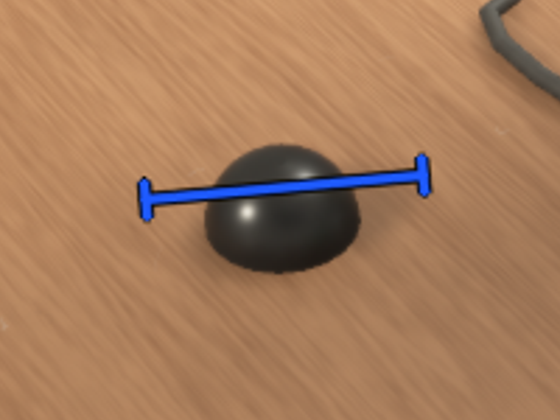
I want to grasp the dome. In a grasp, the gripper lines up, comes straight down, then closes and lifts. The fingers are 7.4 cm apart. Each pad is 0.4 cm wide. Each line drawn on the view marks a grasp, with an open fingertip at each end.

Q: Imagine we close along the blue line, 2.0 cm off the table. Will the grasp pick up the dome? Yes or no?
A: No
